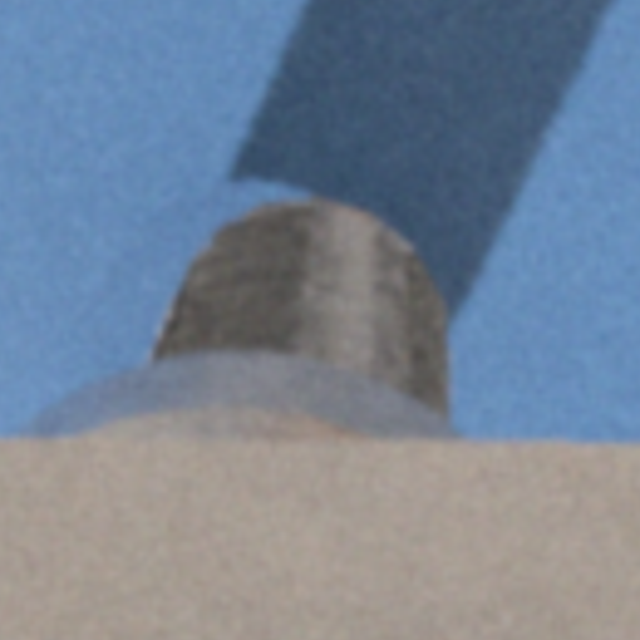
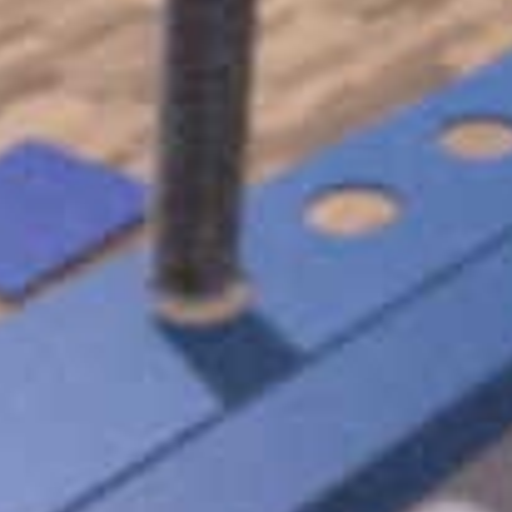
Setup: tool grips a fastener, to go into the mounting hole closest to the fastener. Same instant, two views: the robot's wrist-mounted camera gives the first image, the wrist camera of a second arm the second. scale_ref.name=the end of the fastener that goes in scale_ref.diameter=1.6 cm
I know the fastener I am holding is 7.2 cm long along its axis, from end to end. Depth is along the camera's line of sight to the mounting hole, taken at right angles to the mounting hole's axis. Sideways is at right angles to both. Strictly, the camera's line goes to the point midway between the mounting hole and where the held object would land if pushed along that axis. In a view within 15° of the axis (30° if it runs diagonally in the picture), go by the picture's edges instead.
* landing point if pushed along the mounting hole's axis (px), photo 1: [299, 317]
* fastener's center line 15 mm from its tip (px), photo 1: [297, 394]
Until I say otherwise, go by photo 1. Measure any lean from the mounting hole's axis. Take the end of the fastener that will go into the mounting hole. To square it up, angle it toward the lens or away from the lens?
Toward the lens
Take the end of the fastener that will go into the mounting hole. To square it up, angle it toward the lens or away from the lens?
Toward the lens
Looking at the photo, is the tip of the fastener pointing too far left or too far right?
It's pointing too far right.
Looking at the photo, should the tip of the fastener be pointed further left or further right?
It should be pointed further left.
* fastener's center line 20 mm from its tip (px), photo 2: [198, 171]
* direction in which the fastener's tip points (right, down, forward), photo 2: [-0.10, 0.94, 0.33]
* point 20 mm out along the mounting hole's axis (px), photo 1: [289, 427]
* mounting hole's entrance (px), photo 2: [202, 291]
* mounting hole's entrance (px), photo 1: [244, 328]
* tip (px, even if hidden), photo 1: [308, 334]
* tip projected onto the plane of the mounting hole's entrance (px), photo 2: [193, 302]
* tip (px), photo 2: [191, 282]
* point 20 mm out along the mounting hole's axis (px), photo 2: [191, 188]
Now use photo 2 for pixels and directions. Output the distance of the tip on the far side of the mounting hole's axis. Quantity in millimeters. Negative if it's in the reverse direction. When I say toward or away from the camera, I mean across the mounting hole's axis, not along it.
-2.7
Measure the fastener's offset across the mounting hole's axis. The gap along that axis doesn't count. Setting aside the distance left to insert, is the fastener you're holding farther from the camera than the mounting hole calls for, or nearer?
Nearer
